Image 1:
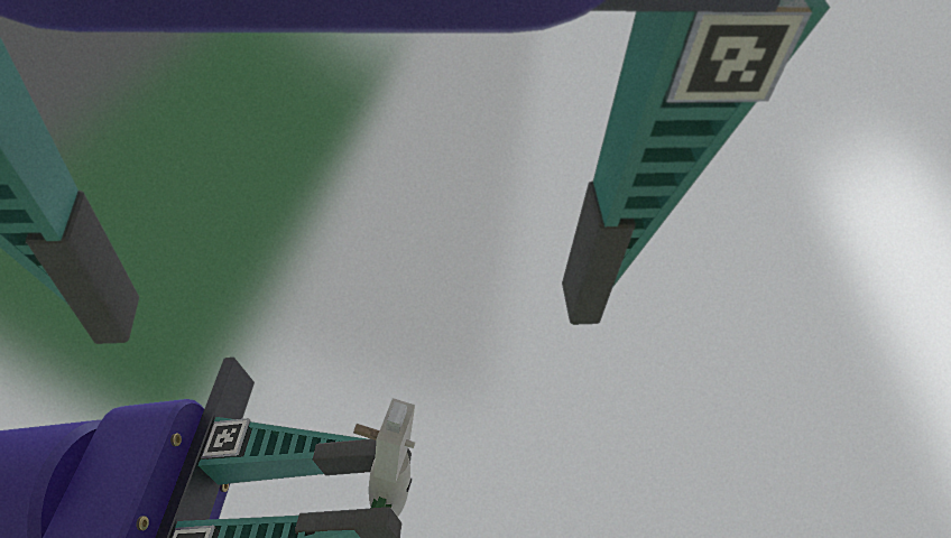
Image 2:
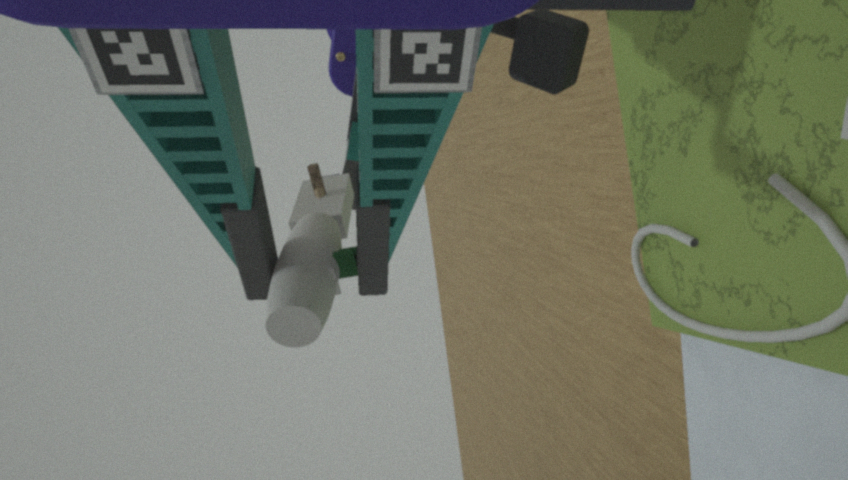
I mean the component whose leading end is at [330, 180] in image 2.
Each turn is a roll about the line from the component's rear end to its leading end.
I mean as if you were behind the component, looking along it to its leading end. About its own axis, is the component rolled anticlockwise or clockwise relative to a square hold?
anticlockwise
